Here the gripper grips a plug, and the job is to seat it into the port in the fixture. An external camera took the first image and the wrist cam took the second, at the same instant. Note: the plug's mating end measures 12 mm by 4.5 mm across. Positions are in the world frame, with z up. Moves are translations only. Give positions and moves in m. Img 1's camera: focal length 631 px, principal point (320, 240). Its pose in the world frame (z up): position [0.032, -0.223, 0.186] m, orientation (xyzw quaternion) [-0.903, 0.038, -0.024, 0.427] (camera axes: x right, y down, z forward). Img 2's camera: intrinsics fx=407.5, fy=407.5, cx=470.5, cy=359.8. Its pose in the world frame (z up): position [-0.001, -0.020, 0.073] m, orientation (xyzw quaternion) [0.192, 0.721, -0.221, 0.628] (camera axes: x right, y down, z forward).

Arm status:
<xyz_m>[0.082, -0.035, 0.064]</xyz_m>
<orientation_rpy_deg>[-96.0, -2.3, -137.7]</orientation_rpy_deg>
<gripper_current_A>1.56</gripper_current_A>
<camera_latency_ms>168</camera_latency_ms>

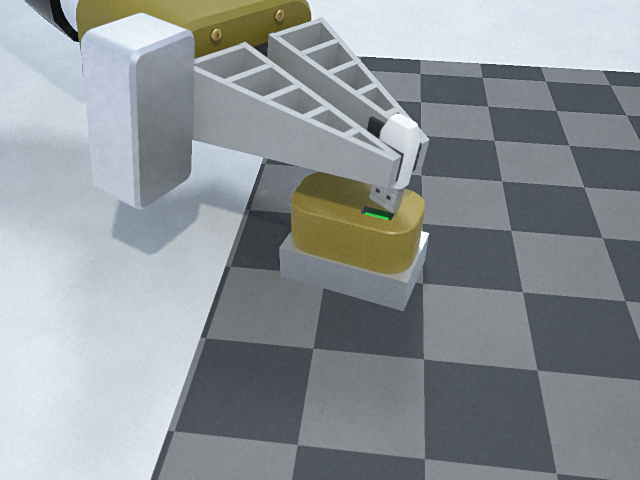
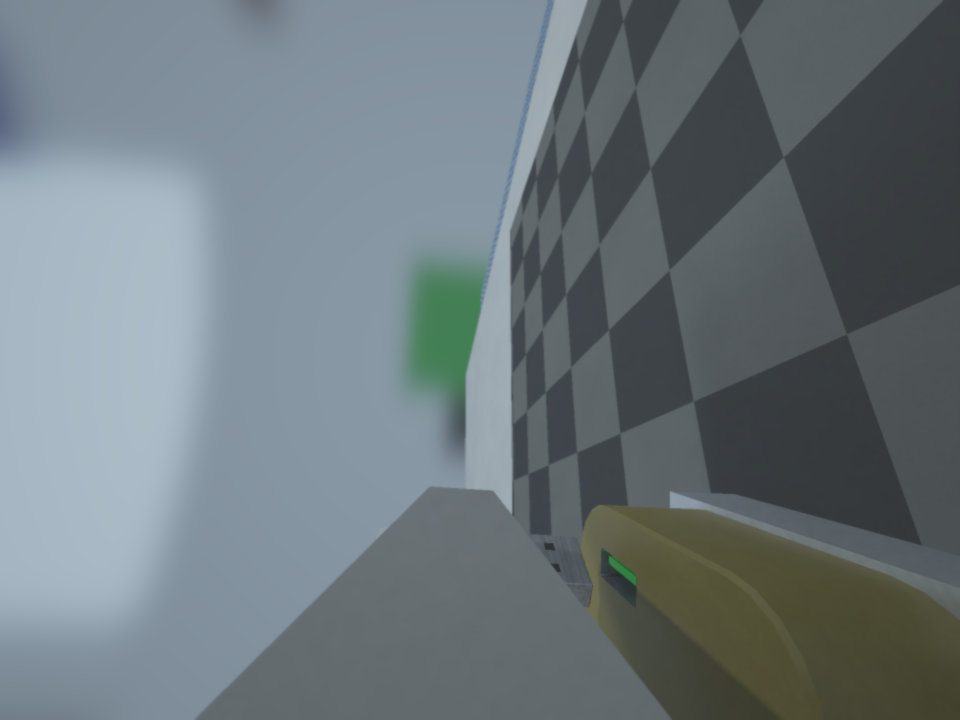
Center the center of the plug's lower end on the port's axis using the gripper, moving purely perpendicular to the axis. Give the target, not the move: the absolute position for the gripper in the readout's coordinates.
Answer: [0.080, -0.034, 0.064]
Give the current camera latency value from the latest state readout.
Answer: 168 ms
